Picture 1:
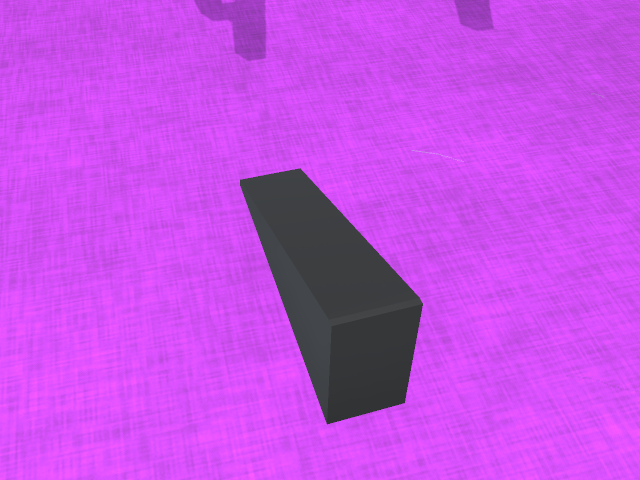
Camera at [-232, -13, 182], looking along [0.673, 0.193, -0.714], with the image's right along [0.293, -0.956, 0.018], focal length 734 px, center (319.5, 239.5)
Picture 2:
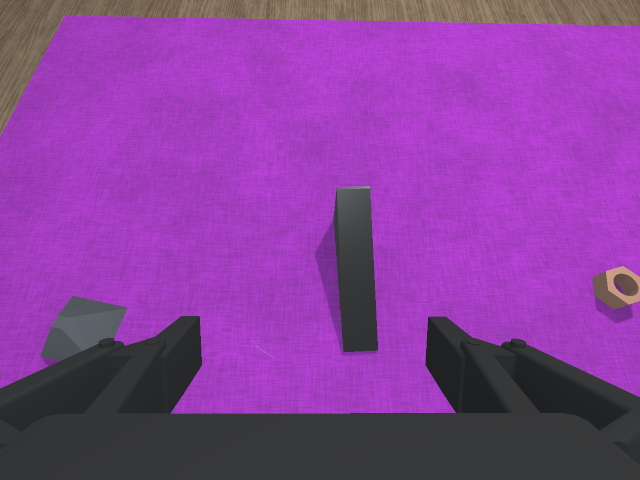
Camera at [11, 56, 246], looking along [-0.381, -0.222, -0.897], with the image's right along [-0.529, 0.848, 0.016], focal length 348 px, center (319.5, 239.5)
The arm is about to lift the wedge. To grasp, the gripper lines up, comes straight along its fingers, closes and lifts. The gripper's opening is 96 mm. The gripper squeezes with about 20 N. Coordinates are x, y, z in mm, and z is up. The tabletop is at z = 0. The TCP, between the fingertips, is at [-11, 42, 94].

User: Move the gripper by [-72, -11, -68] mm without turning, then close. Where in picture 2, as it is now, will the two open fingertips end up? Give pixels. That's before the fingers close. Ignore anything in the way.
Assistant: [286, 258] and [426, 259]

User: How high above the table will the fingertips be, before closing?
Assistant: 26 mm

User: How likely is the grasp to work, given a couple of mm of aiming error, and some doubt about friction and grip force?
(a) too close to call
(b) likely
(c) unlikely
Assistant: a

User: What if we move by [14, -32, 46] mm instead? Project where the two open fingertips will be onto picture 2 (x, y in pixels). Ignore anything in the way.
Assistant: [48, 298] and [356, 299]

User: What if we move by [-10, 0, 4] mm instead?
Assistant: [213, 318] and [439, 318]
